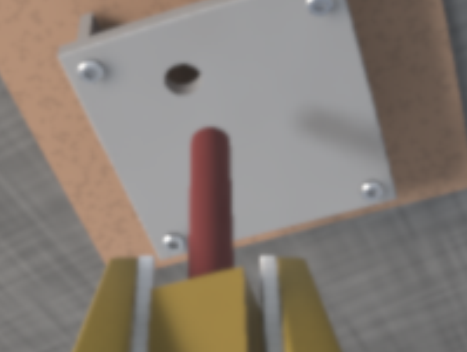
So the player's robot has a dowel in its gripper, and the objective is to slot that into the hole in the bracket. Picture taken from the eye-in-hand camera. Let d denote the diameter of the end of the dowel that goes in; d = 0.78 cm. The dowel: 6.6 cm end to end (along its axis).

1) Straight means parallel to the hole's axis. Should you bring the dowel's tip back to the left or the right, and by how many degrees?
The left, 2°
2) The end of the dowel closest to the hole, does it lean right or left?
It leans right.
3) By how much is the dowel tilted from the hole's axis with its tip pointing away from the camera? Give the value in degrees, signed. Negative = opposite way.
2
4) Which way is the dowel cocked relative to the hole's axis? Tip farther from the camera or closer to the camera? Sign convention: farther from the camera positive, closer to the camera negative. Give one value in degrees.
2
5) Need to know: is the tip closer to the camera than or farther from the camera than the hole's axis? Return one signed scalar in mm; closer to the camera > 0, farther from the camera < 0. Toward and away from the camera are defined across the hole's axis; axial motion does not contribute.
-1
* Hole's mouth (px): (183, 79)
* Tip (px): (210, 143)
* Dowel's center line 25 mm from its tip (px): (210, 225)
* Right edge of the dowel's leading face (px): (230, 142)
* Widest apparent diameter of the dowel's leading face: 40 px
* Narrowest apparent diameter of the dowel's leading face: 32 px
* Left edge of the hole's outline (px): (164, 80)
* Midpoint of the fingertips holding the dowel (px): (207, 265)
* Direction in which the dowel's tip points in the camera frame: [0.00, -0.70, 0.71]
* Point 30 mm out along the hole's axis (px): (185, 165)
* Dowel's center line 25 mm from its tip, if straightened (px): (215, 228)
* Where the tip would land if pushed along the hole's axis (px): (206, 83)
